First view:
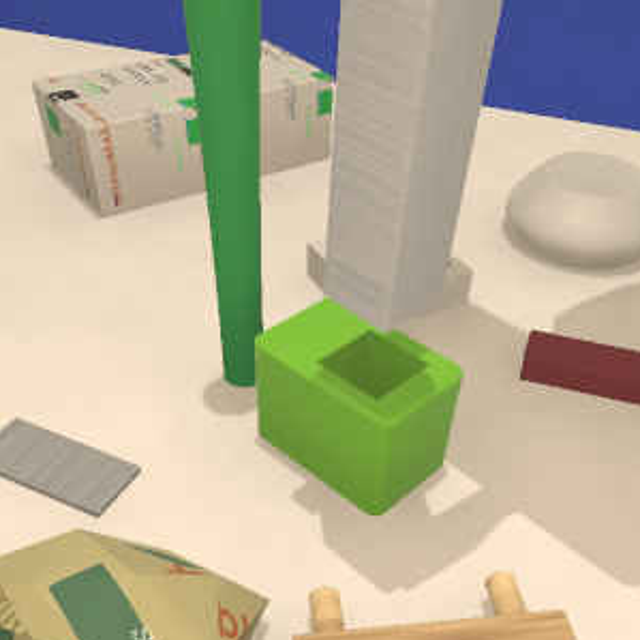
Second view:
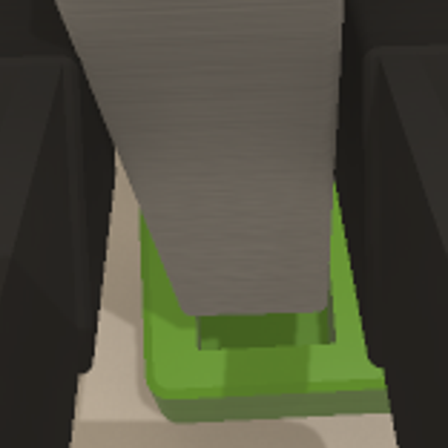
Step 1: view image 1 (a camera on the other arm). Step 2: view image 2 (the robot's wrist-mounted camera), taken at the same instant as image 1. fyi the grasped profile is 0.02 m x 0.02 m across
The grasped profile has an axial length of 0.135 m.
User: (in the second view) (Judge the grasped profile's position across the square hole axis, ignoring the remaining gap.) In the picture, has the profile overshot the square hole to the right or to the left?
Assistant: It has overshot to the left.
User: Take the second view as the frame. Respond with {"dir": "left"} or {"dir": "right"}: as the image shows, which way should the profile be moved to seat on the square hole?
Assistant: {"dir": "right"}
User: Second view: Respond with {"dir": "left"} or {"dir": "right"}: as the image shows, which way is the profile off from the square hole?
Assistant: {"dir": "left"}
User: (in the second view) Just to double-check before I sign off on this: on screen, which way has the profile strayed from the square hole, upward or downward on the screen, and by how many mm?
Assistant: Upward, 1.2 mm
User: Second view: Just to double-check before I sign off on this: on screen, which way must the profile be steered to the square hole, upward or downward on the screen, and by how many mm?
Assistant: Downward, 1.2 mm
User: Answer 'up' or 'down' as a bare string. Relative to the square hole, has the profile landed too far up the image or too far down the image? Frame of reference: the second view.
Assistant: up
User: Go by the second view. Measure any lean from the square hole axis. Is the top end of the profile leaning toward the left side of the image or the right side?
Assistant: Left side
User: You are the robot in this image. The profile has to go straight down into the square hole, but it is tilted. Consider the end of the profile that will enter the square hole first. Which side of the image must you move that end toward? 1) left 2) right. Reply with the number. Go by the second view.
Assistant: 1
